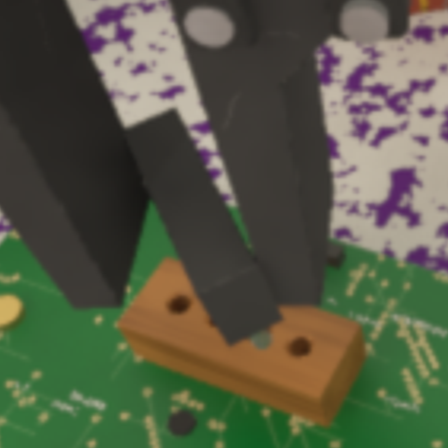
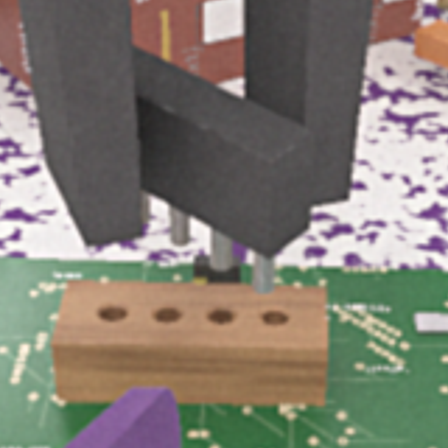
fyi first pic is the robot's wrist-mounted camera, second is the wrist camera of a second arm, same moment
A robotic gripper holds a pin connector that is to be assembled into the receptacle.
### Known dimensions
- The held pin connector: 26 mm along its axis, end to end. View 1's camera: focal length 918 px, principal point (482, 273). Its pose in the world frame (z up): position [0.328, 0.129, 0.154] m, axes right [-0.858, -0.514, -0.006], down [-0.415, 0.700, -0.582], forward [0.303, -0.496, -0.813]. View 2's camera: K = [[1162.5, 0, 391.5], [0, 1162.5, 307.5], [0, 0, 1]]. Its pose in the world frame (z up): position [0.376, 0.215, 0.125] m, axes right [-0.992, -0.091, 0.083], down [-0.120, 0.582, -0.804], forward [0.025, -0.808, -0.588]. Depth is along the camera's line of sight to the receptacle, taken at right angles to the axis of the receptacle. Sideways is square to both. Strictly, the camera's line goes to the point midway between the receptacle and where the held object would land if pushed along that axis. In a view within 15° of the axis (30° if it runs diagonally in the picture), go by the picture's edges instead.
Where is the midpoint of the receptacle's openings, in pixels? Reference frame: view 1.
(238, 323)
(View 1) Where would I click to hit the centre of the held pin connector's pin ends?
(235, 285)
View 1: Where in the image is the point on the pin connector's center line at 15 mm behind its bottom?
(208, 236)
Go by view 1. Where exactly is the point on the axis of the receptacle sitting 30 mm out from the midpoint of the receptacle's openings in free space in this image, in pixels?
(193, 215)
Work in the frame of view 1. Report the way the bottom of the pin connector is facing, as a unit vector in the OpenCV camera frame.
[0.04, 0.51, 0.86]
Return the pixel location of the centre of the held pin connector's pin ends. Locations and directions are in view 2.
(200, 252)
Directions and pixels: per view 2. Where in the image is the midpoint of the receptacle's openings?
(194, 313)
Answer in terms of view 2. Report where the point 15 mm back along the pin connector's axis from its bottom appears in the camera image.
(198, 167)
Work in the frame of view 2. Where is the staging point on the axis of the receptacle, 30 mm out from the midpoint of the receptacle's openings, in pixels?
(190, 135)
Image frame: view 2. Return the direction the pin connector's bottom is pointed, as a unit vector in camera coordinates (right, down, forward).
[-0.09, 0.74, 0.66]
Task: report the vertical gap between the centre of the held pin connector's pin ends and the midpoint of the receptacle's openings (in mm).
10.0
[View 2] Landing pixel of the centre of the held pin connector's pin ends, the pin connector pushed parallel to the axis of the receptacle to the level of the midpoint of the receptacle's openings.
(201, 307)
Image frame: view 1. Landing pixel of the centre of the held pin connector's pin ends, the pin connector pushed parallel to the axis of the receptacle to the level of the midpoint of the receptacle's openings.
(248, 317)
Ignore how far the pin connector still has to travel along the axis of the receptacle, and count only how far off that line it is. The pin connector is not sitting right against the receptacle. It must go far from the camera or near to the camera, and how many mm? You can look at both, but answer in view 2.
Near to the camera, by 1.7 mm.
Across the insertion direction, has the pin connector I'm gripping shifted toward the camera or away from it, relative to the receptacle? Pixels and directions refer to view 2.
It has shifted away from the camera.
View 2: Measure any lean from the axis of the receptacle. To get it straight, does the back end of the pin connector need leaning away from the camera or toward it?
Away from the camera
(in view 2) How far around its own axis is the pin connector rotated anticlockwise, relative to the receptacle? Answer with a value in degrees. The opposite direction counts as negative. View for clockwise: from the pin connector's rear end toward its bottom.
-39
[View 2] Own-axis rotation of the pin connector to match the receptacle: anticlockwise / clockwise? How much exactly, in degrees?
39° anticlockwise
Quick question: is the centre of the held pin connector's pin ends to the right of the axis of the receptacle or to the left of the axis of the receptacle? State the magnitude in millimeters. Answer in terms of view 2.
1.1 mm right
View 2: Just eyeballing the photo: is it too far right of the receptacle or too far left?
It's too far right.
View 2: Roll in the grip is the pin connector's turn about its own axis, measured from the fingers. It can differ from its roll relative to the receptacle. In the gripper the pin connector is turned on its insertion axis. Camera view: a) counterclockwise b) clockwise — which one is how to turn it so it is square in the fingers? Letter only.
b
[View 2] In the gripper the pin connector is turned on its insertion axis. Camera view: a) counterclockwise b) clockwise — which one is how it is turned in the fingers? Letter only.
a
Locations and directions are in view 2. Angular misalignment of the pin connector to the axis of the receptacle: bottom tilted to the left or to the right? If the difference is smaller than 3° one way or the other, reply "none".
none
